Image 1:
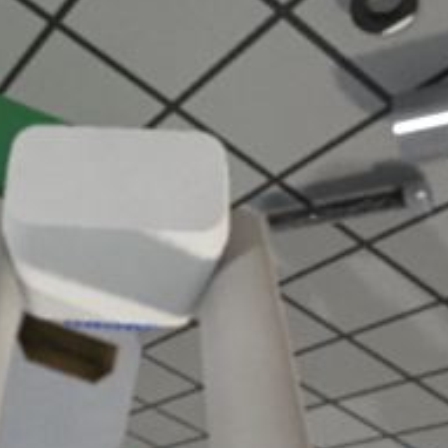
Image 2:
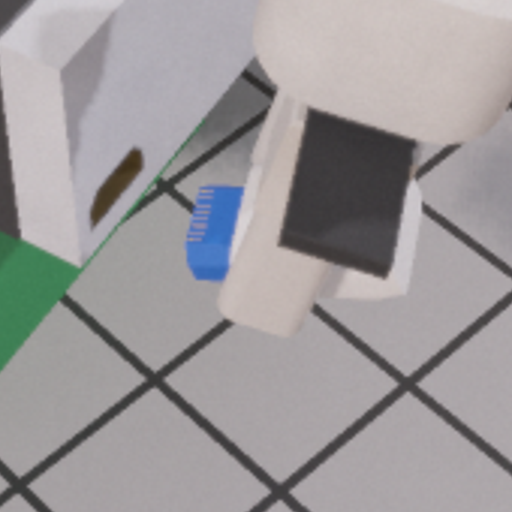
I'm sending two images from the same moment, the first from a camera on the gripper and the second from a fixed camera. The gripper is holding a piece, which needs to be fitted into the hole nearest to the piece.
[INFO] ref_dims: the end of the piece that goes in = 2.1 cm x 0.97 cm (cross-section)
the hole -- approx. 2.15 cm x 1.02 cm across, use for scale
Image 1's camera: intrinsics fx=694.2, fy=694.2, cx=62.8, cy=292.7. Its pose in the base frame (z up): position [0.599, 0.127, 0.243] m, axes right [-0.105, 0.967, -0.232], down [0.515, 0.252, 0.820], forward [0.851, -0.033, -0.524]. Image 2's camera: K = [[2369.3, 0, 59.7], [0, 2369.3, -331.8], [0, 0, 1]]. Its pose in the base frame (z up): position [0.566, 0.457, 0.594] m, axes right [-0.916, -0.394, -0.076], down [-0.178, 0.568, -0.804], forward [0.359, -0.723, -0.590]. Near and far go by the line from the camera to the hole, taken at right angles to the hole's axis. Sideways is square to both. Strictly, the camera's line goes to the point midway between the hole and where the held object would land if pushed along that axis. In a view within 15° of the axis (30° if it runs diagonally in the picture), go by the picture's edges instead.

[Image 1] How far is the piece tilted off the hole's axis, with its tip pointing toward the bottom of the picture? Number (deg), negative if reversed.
-10
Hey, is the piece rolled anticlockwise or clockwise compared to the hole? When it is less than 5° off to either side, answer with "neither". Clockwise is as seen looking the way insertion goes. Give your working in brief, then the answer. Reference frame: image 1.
Across its tip, its midline runs from [52, 300] to [167, 307]
Matched to the hole, that would run from [53, 290] to [165, 317]
So it's rolled about 11° anticlockwise
Answer: Anticlockwise
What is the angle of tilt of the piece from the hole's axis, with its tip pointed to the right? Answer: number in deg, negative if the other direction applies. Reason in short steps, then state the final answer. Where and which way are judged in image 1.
Tip at [109, 303]
30 mm back along its center line: [112, 239]
If it were straight, that would be at [180, 213]
The difference has a component of 64.5 px to the left
At about 6.51 px/mm, that's 64.5 / 6.51 = 9.9 mm
Its back end leans asin(9.9 / 30) = 19° that way, so its tip points to the right
Answer: 19
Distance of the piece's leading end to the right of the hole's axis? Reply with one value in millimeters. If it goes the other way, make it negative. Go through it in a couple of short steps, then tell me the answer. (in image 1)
Tip at [109, 303], hole at [66, 350]
Gap along the axis ≈ 23.0 mm
Pushed straight in, it lands at [71, 352]
Its miss has a component of 5.2 px to the right
Scale that way ≈ 4.56 px/mm
Offset = 5.2 / 4.56 = 1.1 mm
Answer: 1.1
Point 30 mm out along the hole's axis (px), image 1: [117, 283]
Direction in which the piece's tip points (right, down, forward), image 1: [0.04, 0.32, 0.95]
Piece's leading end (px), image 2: [198, 227]
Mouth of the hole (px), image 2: [116, 184]
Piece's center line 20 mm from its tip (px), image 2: [282, 229]
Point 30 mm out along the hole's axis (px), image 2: [228, 236]
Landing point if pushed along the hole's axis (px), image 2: [113, 187]
